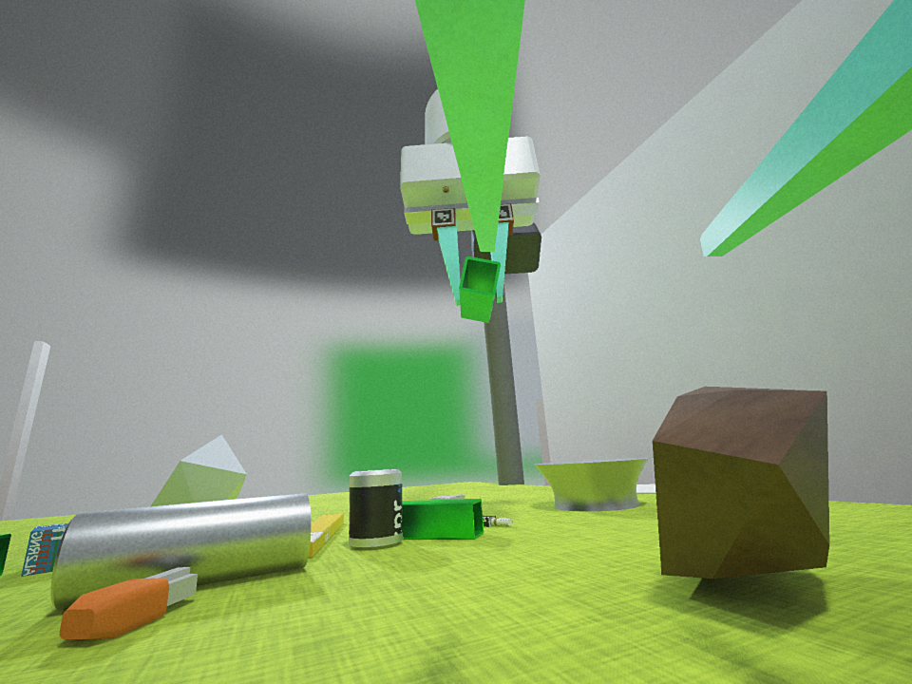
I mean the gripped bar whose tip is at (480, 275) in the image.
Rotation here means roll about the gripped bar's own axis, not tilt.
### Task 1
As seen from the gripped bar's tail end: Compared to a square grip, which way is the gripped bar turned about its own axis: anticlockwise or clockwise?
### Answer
Anticlockwise
